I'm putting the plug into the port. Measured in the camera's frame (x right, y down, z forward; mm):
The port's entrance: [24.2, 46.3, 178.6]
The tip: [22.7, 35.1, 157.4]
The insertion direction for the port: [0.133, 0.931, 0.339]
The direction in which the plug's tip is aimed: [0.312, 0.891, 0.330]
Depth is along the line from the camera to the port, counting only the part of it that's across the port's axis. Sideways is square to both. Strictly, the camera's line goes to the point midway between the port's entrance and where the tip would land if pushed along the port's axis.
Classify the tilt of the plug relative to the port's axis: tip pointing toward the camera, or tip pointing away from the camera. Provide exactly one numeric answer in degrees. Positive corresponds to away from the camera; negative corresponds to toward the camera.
+1
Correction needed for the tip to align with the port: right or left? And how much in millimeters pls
left, 2 mm
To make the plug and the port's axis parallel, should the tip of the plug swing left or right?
left
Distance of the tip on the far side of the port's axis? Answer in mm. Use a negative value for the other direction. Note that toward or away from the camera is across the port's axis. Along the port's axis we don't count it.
-16
